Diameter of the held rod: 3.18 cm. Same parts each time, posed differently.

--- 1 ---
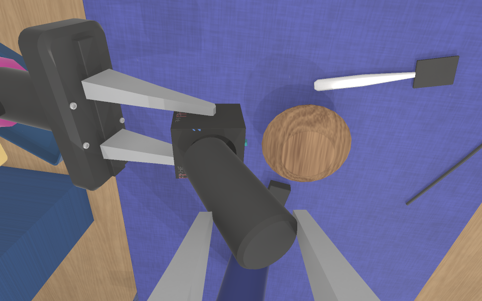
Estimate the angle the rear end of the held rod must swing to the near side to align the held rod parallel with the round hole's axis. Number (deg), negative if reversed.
-3
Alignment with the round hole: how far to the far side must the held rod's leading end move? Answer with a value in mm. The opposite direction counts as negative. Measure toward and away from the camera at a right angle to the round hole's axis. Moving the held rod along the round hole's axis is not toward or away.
+2.7
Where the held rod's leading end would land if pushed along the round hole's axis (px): (205, 151)

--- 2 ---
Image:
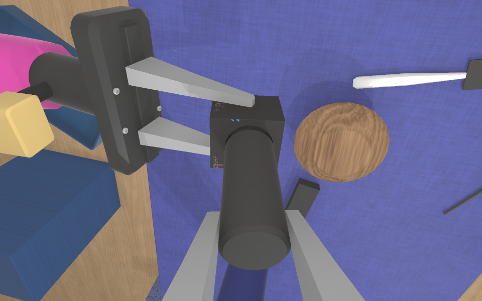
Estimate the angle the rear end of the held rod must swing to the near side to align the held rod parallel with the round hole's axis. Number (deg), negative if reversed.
0
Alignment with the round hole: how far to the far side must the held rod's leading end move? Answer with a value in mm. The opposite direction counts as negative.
0.0
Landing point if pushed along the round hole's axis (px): (249, 146)

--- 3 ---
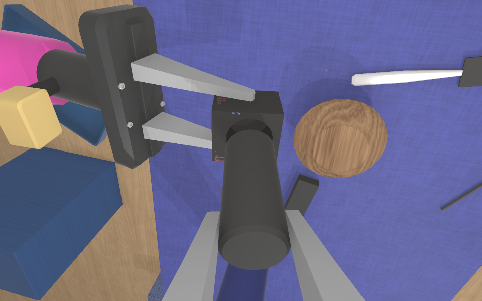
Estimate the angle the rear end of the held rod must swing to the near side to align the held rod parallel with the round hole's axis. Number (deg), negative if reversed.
0
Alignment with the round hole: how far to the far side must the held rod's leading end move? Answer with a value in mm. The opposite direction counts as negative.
+0.1
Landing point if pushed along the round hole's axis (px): (249, 139)

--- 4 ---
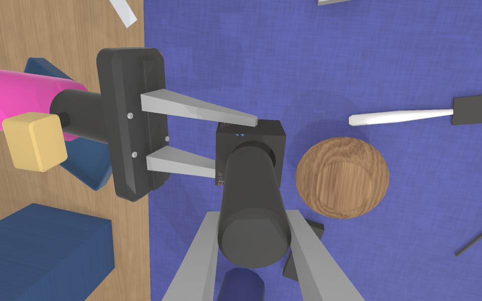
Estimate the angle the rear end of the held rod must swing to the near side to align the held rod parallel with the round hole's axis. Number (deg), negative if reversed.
-2
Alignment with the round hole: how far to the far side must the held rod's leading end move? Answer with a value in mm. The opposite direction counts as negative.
-1.2
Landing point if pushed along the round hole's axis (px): (249, 163)

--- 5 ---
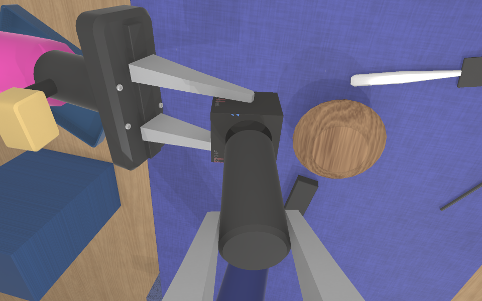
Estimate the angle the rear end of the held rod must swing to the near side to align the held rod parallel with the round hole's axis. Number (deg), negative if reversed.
0
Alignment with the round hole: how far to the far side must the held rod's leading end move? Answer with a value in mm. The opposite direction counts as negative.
0.0
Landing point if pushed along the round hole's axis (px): (248, 140)

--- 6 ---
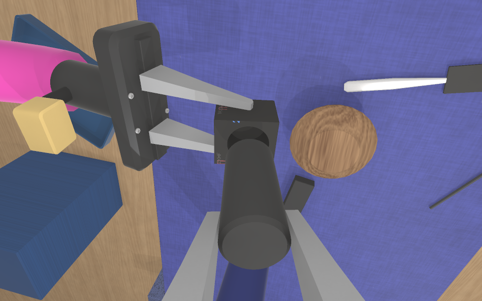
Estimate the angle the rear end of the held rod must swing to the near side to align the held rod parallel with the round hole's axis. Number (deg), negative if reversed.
-8
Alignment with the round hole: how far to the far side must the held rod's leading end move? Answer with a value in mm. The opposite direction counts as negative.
+6.1
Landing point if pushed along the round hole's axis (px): (248, 137)

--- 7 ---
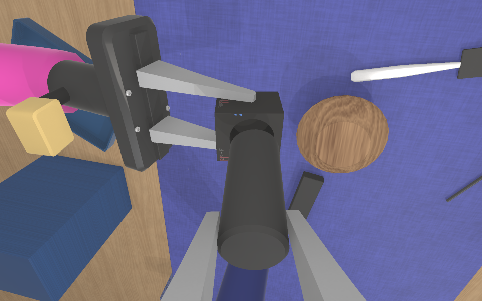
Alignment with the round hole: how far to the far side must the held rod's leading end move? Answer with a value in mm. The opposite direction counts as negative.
+4.4
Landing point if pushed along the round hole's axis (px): (253, 133)

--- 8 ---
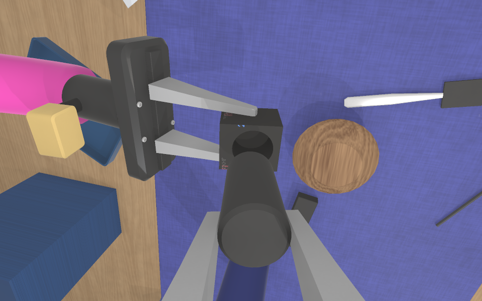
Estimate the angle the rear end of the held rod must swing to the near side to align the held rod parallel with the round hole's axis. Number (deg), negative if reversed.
-13
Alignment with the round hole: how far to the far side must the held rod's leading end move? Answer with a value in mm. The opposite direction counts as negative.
-1.6
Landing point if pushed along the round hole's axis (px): (248, 151)
